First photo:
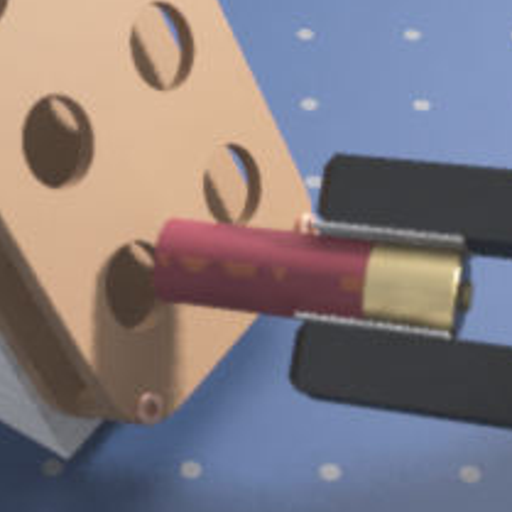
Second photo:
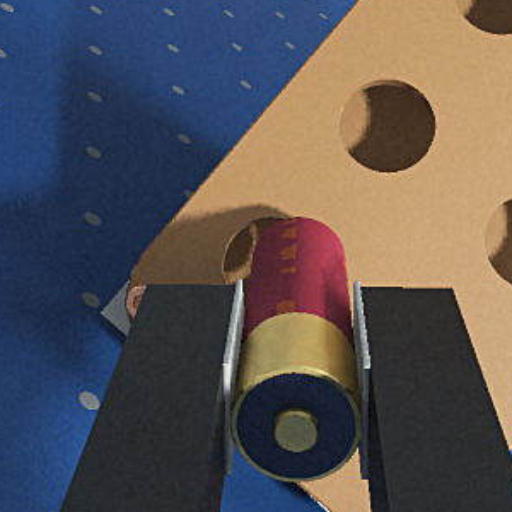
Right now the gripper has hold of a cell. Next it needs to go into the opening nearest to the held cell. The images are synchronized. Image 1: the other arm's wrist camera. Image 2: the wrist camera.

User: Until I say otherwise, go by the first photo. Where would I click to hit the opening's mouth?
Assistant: (138, 285)

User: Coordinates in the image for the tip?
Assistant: (166, 259)

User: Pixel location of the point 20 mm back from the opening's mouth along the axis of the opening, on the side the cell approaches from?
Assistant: (223, 287)

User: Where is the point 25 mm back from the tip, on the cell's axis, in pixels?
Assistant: (309, 277)

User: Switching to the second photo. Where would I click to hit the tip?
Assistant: (299, 259)

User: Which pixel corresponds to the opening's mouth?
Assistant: (270, 265)

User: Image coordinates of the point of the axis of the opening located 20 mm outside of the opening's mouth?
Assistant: (267, 253)

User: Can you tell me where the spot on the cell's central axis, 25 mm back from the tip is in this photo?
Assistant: (297, 328)

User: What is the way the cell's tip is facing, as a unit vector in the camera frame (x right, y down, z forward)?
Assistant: [0.09, -0.30, 0.95]

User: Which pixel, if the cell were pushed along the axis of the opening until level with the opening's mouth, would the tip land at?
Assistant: (298, 263)

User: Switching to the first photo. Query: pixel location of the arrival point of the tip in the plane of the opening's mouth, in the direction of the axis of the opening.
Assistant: (141, 259)

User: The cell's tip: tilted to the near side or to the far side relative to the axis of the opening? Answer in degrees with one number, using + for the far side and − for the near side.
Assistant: -25

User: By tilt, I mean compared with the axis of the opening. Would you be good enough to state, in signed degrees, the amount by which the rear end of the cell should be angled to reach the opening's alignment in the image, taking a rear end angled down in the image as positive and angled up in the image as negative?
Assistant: -6°

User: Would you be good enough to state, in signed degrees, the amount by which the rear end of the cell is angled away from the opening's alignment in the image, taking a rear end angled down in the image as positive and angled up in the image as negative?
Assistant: +6°
